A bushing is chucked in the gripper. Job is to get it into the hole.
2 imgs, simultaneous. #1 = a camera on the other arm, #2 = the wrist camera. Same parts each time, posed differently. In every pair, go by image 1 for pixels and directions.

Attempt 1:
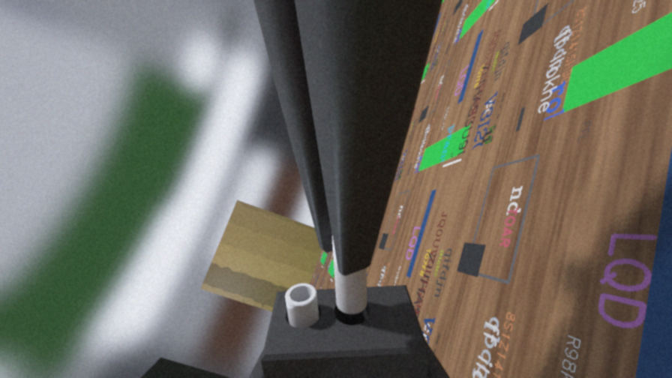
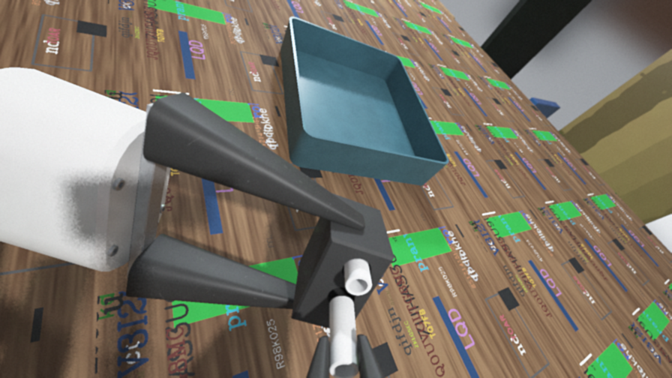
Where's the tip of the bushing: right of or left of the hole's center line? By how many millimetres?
0.0 mm
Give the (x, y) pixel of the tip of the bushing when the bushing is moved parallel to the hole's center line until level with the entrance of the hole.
(351, 310)

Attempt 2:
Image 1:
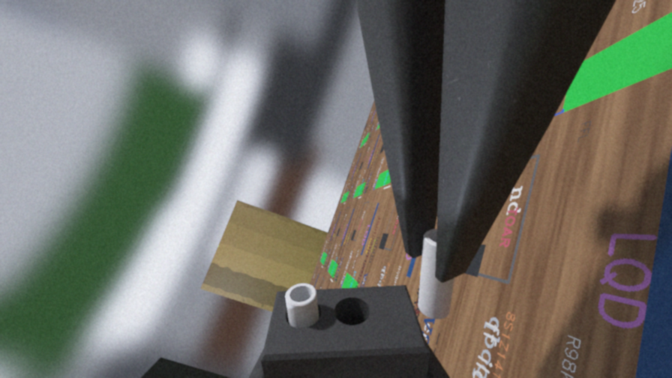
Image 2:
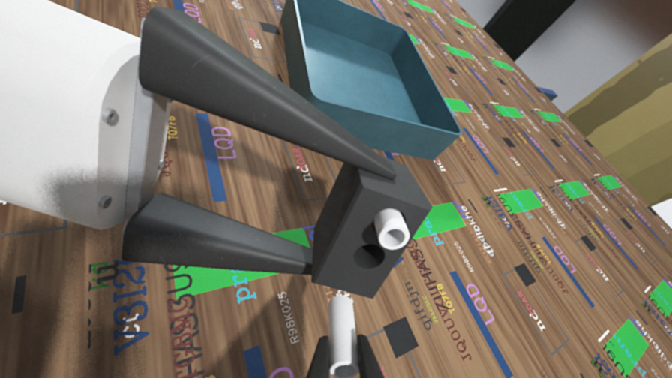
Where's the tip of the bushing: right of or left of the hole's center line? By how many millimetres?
28.6 mm right
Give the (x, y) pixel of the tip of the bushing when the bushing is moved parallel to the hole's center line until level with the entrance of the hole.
(433, 307)

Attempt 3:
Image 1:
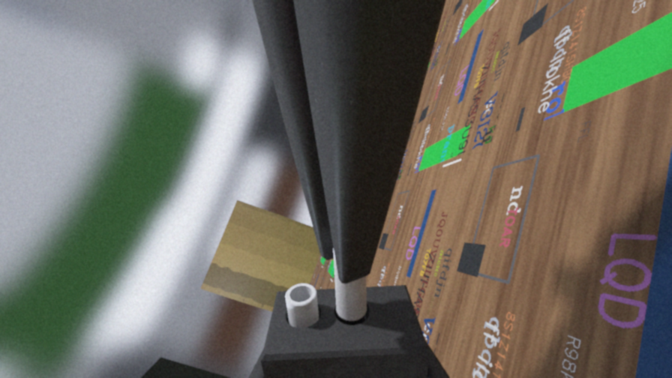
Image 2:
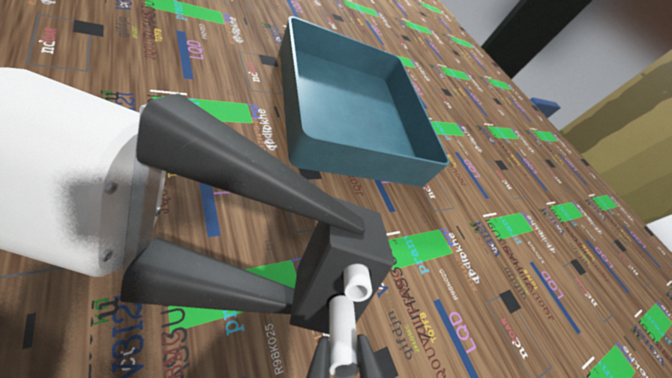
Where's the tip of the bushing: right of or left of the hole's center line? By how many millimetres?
0.2 mm left
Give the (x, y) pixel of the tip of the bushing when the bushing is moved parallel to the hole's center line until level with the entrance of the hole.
(351, 309)

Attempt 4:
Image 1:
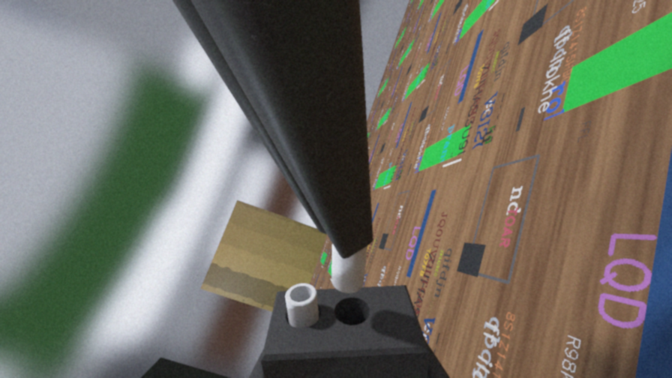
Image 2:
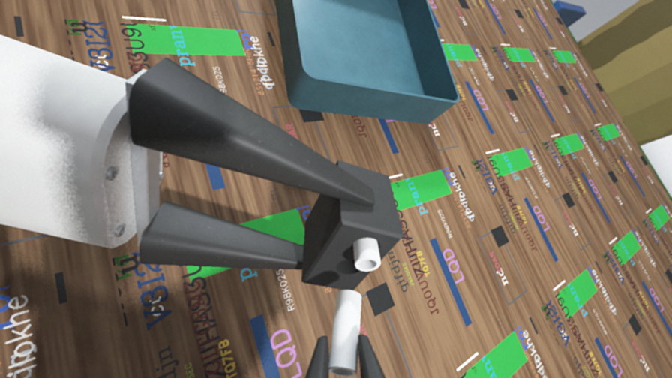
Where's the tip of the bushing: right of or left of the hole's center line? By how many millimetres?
1.0 mm left
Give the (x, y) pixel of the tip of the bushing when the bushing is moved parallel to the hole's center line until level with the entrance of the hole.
(349, 314)
